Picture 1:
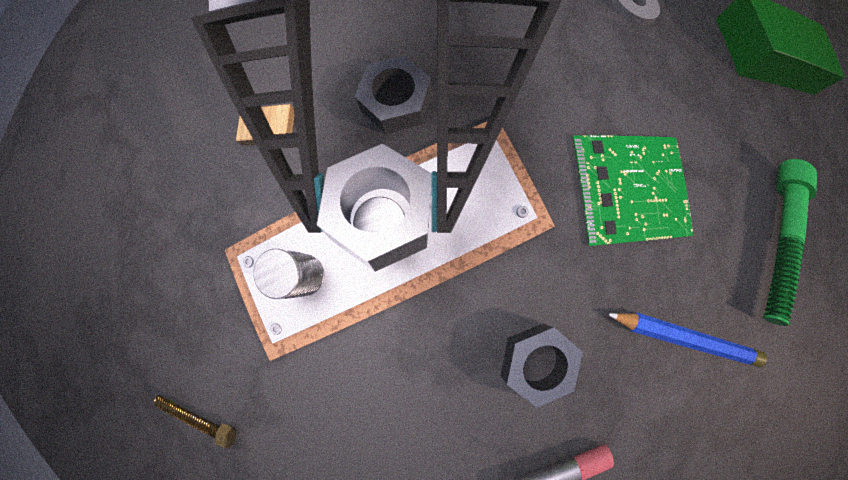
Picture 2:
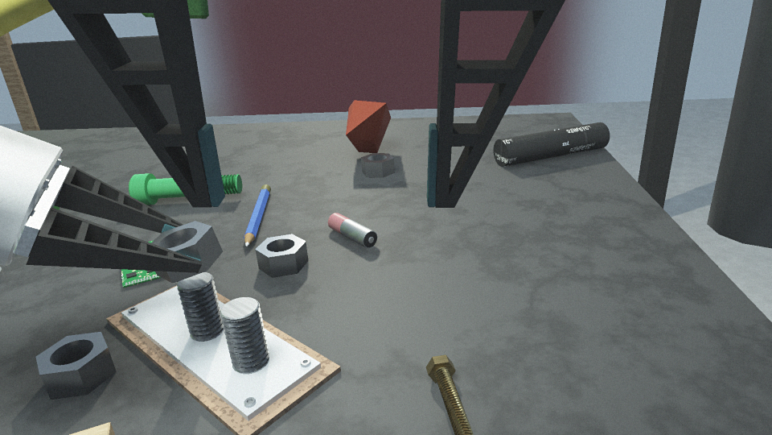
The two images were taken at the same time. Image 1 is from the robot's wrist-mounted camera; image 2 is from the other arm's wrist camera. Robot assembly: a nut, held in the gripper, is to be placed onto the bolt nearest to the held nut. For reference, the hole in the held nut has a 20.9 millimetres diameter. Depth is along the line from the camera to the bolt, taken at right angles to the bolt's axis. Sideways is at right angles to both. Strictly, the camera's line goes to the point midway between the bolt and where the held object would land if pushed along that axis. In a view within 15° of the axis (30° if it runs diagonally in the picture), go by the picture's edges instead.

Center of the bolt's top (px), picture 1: [379, 222]
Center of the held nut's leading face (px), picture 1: [381, 217]
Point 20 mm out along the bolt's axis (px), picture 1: [369, 212]
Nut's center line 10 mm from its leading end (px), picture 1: [377, 207]
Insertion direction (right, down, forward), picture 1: [0.02, 0.10, 0.99]
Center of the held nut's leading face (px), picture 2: [190, 263]
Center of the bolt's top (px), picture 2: [194, 280]
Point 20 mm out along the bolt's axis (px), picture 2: [186, 248]
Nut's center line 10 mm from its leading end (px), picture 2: [183, 248]
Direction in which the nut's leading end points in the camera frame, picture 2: [0.22, 0.86, 0.45]
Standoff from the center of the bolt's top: 9.6 mm
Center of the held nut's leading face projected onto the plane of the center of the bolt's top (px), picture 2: [194, 278]
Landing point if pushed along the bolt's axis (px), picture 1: [384, 222]

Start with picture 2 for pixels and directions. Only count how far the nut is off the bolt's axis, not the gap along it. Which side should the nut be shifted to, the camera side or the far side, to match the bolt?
The camera side, 2.1 mm.

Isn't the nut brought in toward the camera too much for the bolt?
No

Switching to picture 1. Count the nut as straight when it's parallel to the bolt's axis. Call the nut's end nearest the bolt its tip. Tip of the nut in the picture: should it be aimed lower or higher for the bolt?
higher

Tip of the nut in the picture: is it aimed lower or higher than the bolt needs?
lower
